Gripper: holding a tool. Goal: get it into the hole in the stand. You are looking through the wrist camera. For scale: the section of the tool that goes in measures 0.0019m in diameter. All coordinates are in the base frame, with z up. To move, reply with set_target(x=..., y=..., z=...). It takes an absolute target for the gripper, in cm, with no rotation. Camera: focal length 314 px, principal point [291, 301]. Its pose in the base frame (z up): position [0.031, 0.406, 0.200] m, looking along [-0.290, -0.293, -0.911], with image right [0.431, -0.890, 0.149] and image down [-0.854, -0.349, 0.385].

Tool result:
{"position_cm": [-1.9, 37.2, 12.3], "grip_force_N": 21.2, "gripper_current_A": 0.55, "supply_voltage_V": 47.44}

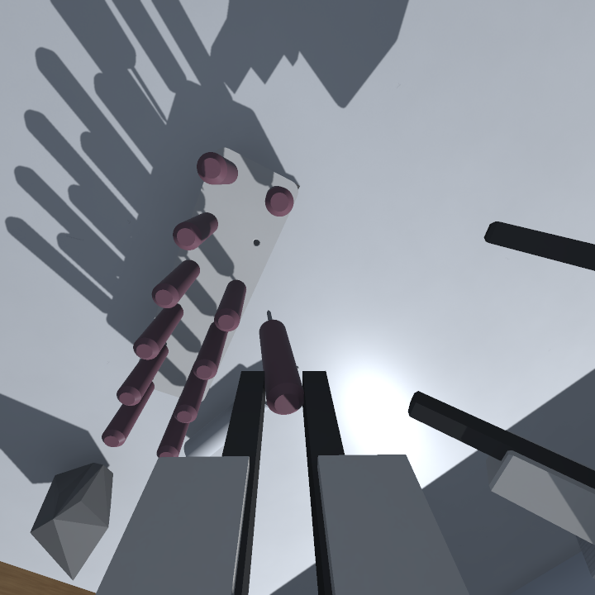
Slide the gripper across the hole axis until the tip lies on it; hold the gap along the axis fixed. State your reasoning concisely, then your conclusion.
Now at [-1.9, 37.2, 12.3]
Move by [2.0, 1.6, -0.1]
x: -1.9 + 2.0 = 0.1
y: 37.2 + 1.6 = 38.8
z: 12.3 - 0.1 = 12.2
Answer: set_target(x=0.1, y=38.8, z=12.2)

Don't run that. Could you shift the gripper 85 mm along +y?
set_target(x=-1.9, y=45.7, z=12.3)
